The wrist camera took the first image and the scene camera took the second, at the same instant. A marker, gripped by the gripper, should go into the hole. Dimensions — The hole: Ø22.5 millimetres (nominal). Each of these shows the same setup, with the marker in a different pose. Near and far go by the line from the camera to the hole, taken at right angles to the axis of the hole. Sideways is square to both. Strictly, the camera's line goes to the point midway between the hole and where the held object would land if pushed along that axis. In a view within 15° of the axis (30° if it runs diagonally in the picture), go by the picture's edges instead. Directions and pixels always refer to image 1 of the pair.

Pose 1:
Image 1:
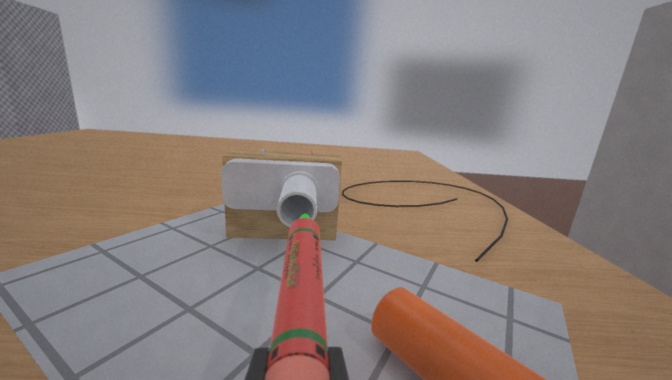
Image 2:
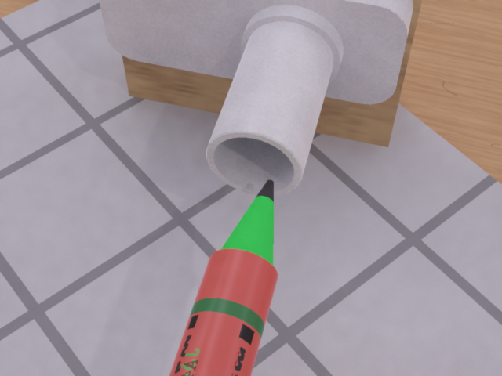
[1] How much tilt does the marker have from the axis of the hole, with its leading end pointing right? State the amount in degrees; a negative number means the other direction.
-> 0
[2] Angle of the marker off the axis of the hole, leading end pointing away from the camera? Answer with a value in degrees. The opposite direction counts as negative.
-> 0
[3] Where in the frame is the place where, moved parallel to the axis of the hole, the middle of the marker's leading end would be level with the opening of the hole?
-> (305, 211)

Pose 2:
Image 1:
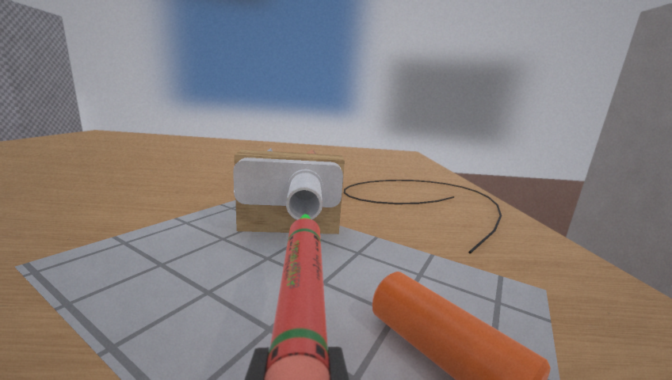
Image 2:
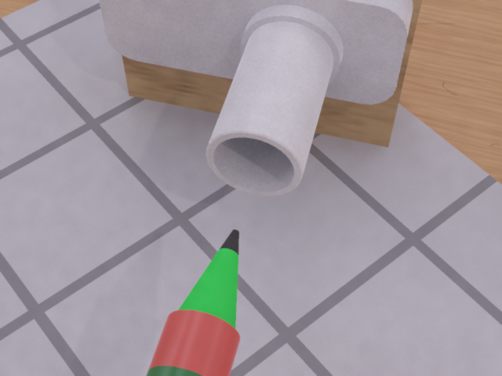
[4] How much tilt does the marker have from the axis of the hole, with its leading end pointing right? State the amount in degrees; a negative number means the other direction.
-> 0
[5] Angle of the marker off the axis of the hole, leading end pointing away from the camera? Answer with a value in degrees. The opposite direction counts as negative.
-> 0
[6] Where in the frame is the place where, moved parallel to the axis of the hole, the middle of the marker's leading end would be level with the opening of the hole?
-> (306, 202)

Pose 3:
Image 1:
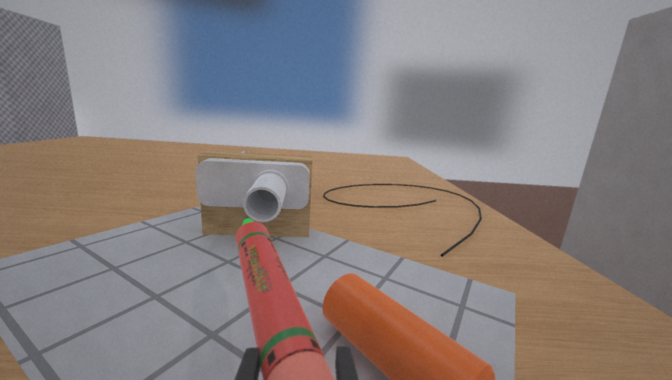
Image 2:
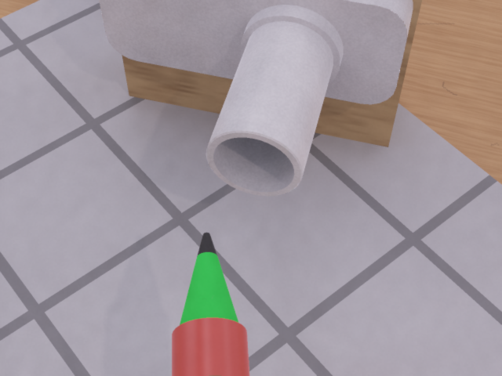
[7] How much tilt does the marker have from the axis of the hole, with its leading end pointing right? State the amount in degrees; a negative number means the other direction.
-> -16
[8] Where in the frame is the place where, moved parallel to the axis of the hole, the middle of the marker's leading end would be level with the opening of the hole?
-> (253, 206)

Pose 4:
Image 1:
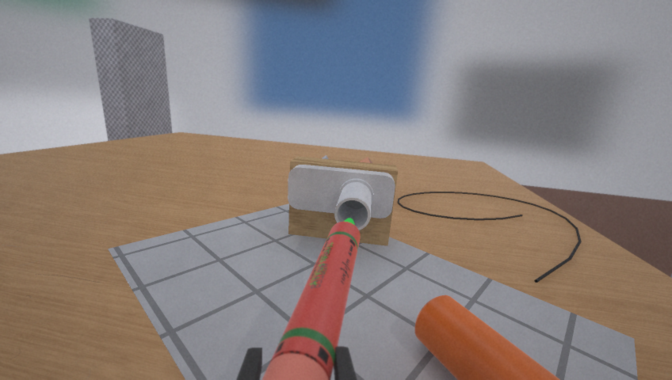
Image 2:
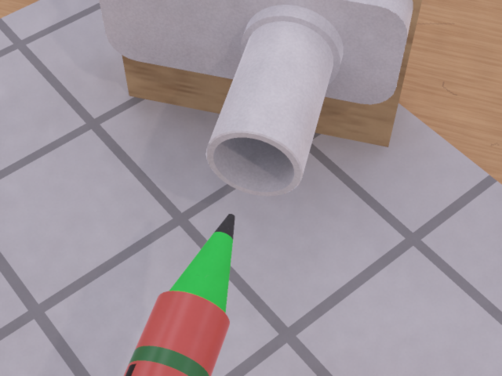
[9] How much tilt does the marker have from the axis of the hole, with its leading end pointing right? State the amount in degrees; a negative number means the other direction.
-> +3
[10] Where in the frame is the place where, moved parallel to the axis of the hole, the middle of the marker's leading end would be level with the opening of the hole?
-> (353, 207)

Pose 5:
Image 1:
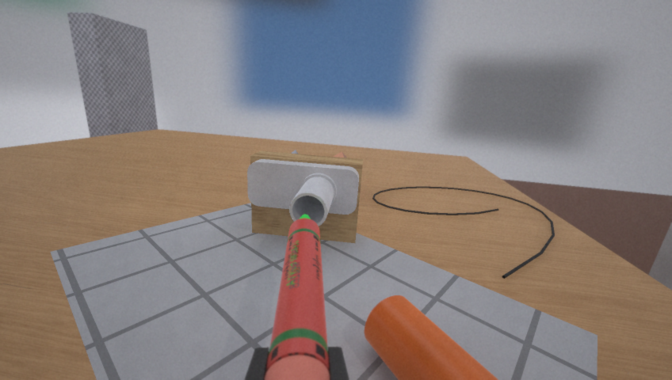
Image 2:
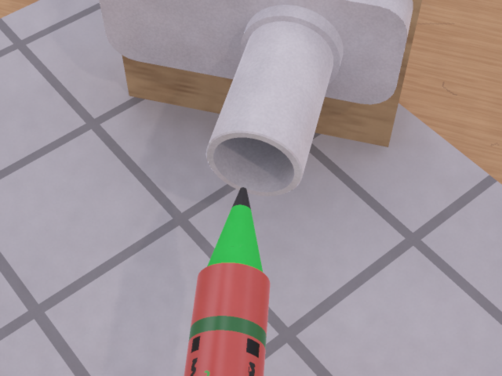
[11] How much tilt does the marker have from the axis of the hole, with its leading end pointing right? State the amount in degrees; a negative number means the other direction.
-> -9
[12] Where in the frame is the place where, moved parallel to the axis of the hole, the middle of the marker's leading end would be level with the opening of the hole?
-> (307, 209)

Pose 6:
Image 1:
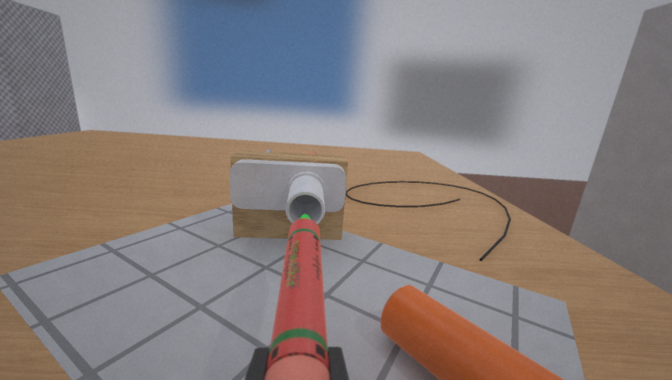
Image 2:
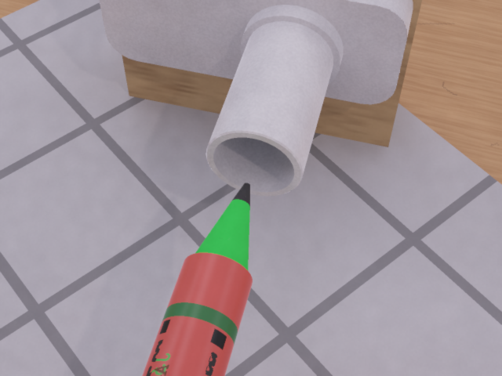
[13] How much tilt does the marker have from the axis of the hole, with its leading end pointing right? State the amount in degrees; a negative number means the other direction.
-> 0
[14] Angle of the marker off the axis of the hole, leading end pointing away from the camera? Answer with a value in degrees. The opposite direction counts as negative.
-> 0
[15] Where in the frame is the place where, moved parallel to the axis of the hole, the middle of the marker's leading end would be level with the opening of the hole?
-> (305, 210)
